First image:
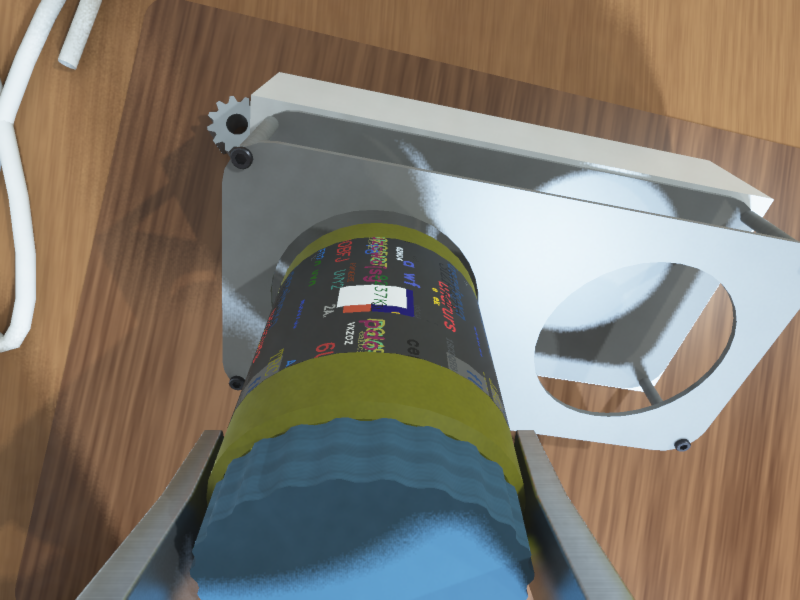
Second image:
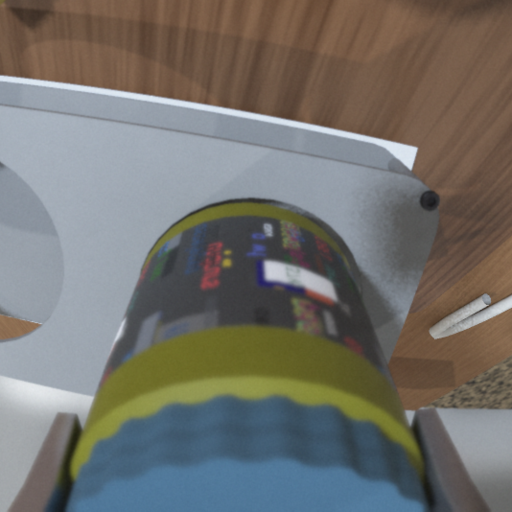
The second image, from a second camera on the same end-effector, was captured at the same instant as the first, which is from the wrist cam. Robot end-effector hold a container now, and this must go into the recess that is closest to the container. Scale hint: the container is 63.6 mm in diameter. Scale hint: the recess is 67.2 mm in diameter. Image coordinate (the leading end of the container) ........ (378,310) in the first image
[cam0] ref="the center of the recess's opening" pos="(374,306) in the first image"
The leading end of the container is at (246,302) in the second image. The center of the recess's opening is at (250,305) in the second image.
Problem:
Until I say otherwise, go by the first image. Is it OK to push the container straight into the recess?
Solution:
Yes. It's lined up and straight, so guide it straight in.
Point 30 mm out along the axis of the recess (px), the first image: (370,367)
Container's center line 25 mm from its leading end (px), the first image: (375,360)
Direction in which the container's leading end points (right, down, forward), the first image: [-0.01, -0.55, 0.84]
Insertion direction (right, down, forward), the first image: [0.00, -0.55, 0.84]
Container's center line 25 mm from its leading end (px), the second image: (246,353)
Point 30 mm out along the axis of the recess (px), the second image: (251,368)
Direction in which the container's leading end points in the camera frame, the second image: [-0.02, -0.38, 0.93]
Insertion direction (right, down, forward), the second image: [-0.02, -0.38, 0.93]
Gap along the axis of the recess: 0.3 mm
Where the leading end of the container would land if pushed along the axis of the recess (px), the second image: (246,302)
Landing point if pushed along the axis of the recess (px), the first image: (378,309)
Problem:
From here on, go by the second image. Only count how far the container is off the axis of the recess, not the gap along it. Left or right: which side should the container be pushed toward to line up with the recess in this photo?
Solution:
right
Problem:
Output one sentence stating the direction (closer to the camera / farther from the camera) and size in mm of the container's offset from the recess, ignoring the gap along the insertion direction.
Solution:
The container is 1.2 mm closer to the camera.
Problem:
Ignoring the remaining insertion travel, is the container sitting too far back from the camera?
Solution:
No.
